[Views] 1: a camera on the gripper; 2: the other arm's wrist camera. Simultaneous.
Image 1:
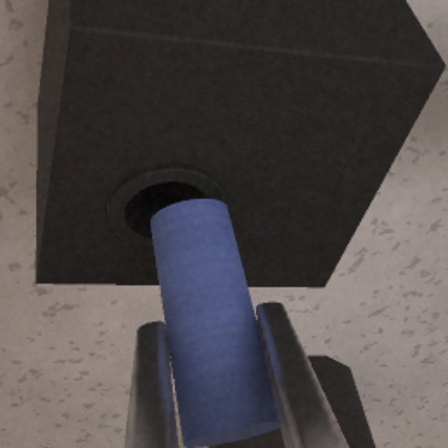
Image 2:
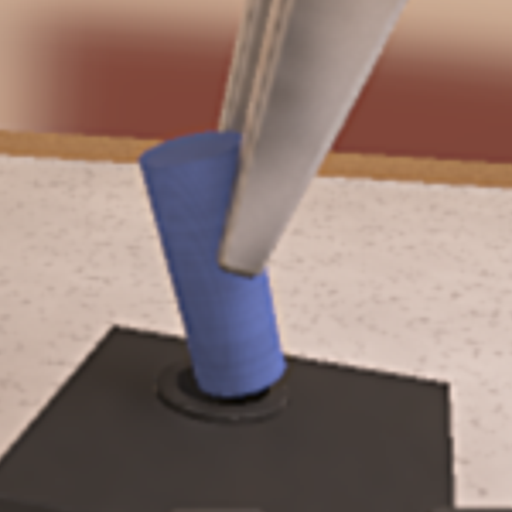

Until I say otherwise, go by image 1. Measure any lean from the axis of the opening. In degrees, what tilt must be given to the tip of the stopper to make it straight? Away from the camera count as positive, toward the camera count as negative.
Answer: +17.6°
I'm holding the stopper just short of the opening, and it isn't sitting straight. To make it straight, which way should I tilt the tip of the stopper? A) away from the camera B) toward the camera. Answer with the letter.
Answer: A
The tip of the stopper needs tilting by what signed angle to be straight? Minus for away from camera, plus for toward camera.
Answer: -17.6°
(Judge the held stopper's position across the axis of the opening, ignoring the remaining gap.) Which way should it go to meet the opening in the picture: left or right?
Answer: Left
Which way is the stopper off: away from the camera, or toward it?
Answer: toward
